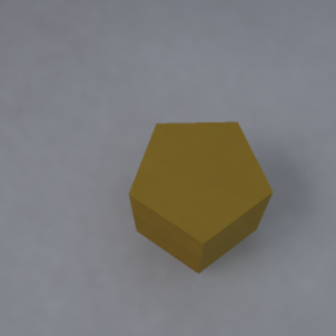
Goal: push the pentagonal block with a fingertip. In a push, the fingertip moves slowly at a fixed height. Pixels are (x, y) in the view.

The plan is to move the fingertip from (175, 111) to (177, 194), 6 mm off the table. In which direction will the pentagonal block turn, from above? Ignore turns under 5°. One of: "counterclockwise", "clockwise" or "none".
counterclockwise
